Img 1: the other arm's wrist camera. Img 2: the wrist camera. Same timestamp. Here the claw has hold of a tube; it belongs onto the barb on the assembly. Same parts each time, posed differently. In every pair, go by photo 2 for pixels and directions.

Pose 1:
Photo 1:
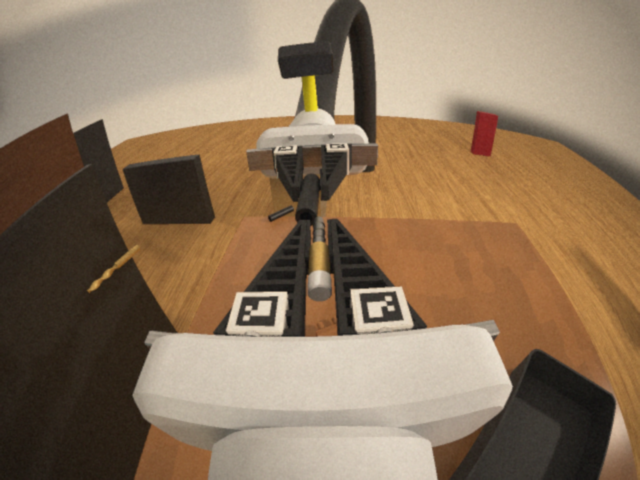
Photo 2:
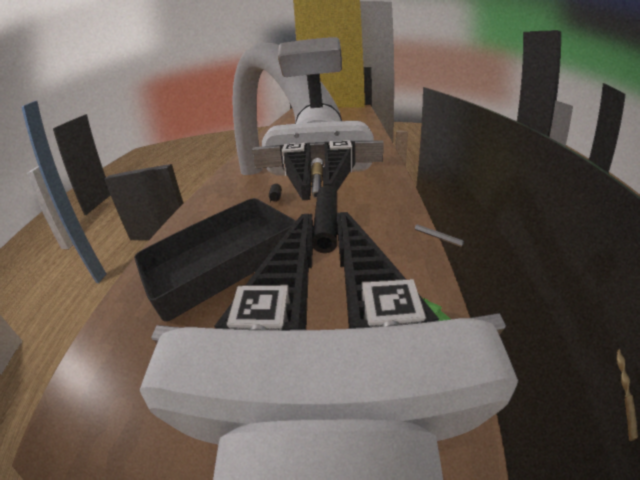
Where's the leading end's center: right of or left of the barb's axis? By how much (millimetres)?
Right, 6.6 mm
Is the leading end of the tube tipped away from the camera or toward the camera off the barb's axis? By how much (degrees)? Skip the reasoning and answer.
Away, 0.2°
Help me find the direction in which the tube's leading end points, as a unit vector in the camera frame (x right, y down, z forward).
[0.05, -0.60, 0.80]
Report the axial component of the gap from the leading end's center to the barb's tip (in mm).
1.9 mm

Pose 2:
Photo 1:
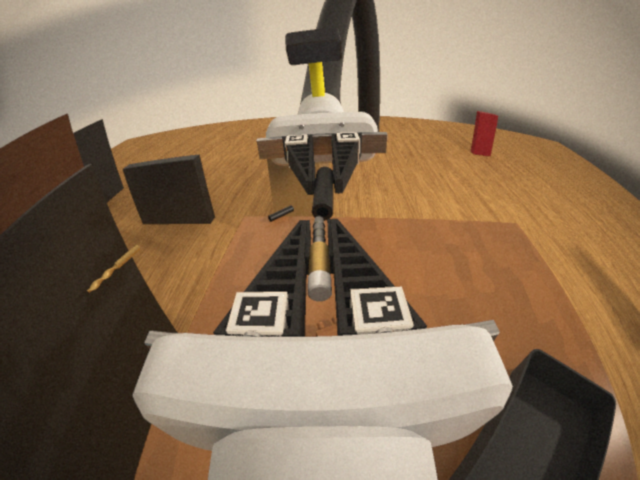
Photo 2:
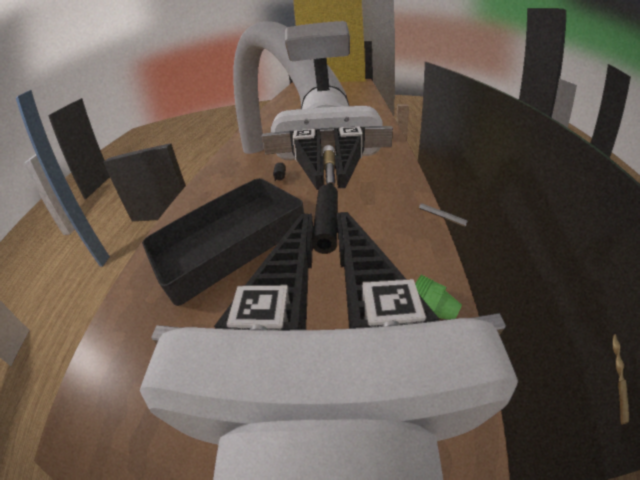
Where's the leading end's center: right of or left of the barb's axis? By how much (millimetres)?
Left, 2.0 mm
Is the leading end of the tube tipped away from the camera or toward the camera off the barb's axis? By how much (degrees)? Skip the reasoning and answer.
Away, 4.3°
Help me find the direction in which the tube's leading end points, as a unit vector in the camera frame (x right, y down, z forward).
[0.06, -0.63, 0.78]
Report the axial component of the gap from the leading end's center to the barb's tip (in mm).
8.6 mm

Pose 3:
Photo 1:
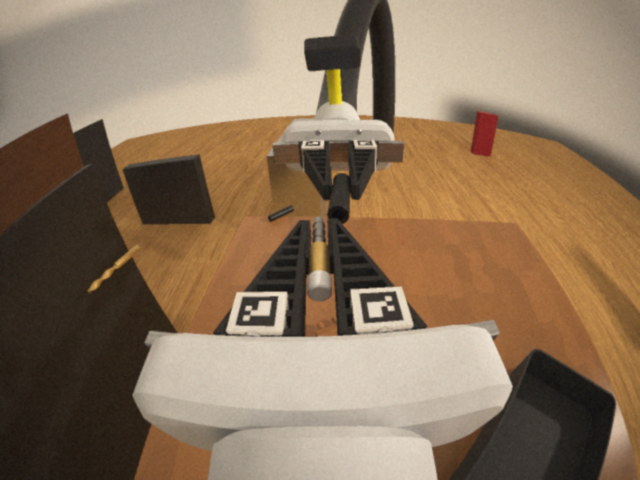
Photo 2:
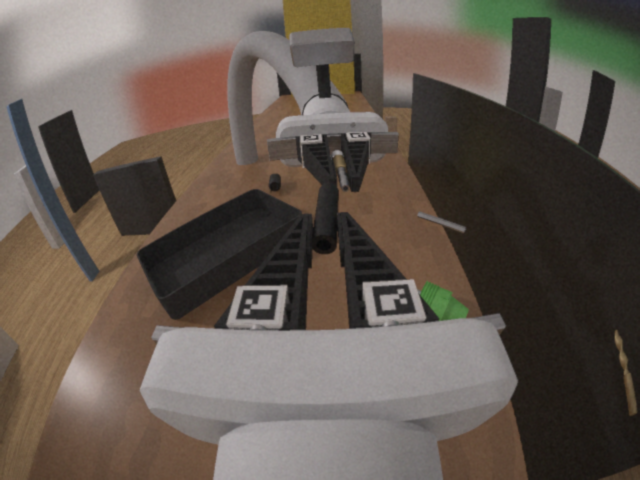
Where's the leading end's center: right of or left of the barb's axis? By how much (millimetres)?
Left, 10.1 mm
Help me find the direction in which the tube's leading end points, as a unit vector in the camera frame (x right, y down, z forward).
[0.07, -0.65, 0.76]
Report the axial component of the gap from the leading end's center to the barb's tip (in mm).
3.5 mm

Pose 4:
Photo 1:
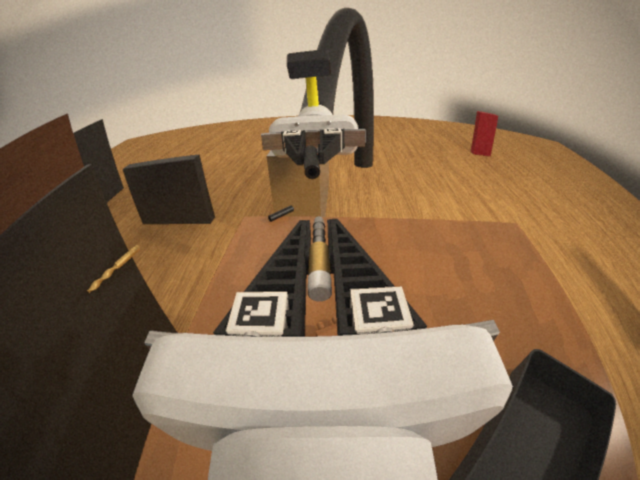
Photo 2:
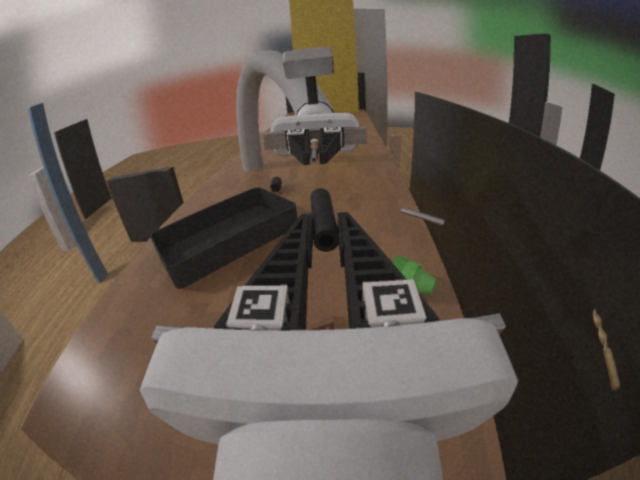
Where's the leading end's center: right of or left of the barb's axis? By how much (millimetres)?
Right, 4.3 mm
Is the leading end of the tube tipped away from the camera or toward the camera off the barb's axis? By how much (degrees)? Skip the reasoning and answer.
Away, 2.4°
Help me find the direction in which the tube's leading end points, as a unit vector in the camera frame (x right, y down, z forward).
[-0.06, -0.55, 0.83]
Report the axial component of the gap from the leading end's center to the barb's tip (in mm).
69.2 mm
